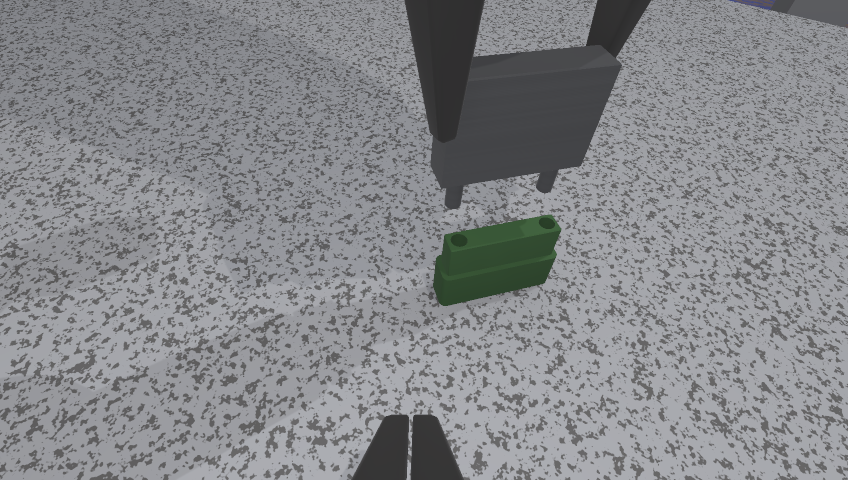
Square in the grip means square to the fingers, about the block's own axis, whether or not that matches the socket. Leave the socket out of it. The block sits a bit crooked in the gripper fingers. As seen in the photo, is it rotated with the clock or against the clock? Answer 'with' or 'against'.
with
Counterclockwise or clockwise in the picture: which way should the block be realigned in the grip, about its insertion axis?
counterclockwise
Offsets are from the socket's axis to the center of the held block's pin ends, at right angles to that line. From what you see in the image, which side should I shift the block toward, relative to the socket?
The right
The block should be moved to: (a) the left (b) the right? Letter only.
b
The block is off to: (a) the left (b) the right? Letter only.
a
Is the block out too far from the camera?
Yes
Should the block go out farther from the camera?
No
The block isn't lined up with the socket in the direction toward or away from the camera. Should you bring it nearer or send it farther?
Nearer
